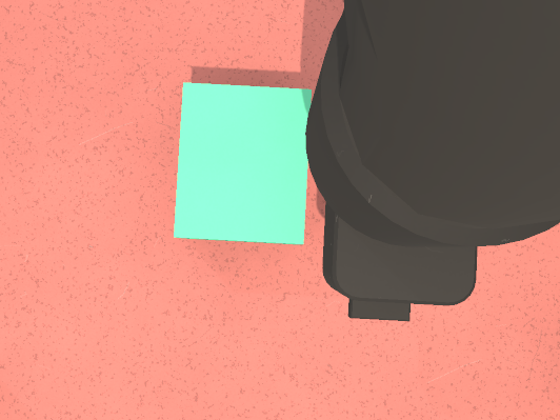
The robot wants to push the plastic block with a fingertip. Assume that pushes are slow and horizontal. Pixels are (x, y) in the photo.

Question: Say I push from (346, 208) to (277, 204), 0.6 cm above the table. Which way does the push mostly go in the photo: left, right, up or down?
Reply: left

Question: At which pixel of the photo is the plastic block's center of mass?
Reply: (244, 168)

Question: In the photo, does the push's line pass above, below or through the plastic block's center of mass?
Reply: Below it

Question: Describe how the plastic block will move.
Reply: It slides, and turns clockwise by about 10° (seen from above).
